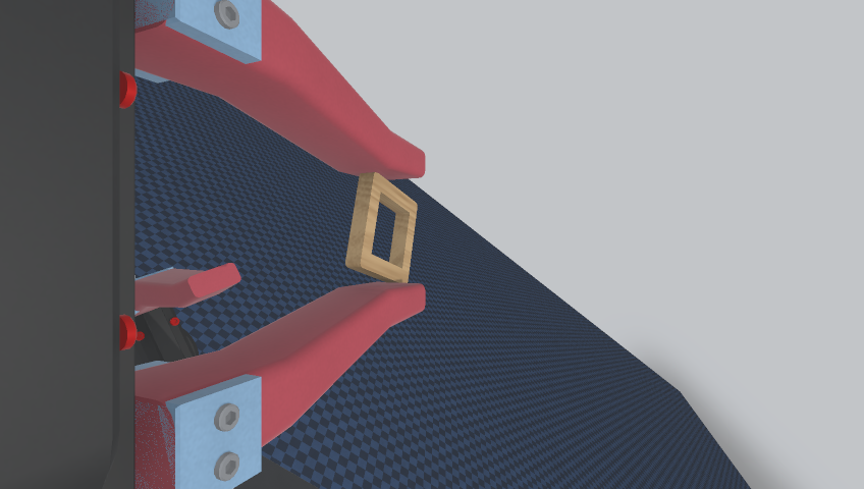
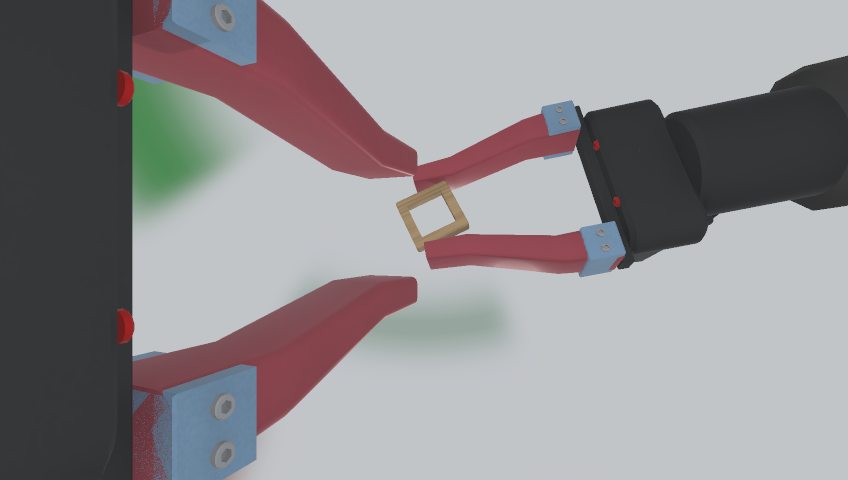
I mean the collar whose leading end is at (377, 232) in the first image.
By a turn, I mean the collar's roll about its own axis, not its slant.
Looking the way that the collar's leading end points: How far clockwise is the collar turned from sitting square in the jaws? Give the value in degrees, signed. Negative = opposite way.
15.4
